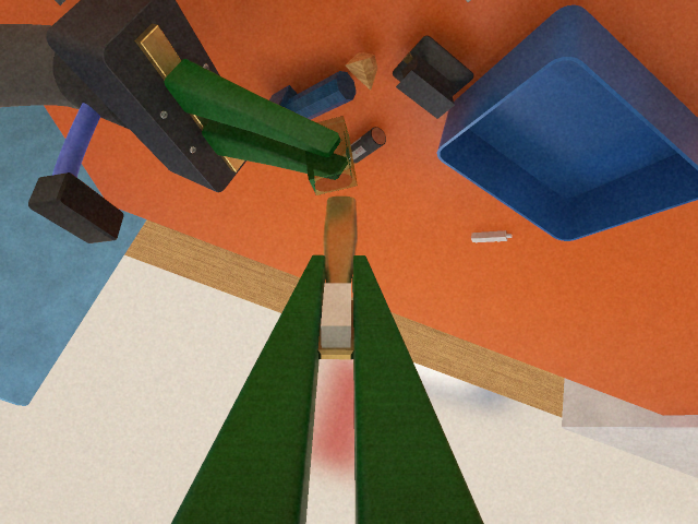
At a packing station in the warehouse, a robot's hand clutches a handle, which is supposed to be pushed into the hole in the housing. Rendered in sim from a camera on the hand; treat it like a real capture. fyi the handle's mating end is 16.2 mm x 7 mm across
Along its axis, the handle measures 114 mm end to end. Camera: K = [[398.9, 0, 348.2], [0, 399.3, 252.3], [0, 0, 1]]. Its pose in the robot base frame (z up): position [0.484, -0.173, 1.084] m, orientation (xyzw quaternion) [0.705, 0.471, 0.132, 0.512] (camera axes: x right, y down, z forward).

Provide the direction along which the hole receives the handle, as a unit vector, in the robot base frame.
[-0.21, -0.36, -0.91]
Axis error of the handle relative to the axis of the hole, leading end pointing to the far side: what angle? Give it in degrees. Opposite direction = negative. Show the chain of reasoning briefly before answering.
If it were straight, the handle would be seen about 54° from end-on
It's seen about 25° from end-on
Its back end leans 54 - 25 = 29° to the near side, so its leading end points to the far side
=> 29
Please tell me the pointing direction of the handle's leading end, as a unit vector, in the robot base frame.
[0.28, -0.49, -0.83]
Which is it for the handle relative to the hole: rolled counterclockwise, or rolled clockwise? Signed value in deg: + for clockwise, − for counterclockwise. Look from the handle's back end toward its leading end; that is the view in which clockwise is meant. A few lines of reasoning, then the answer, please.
Across its leading end, its midline runs from (332, 199) to (350, 199)
Matched to the hole, that would run from (333, 201) to (350, 197)
So it's rolled about 15° clockwise
=> 15
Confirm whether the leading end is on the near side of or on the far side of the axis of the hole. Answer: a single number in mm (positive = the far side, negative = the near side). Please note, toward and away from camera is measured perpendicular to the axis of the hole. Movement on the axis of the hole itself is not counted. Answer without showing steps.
-0.9
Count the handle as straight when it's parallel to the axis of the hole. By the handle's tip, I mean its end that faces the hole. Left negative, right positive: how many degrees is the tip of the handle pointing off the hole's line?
5°
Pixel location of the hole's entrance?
(333, 183)
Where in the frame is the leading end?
(341, 199)
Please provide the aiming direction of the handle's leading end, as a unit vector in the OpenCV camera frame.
[0.00, -0.54, 0.84]
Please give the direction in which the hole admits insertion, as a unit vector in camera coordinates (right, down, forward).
[-0.13, -0.87, 0.47]
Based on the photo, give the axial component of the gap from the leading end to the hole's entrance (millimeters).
12.8 mm
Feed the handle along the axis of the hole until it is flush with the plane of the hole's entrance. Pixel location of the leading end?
(339, 181)
